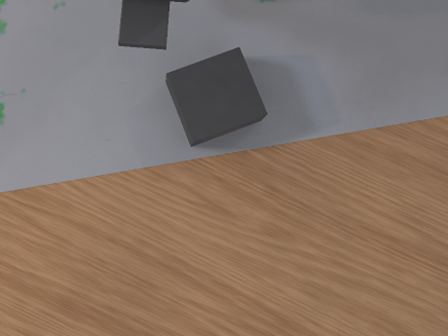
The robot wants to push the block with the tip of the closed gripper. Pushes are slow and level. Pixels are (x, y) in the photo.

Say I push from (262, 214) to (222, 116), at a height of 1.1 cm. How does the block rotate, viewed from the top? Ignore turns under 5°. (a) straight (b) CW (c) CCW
a
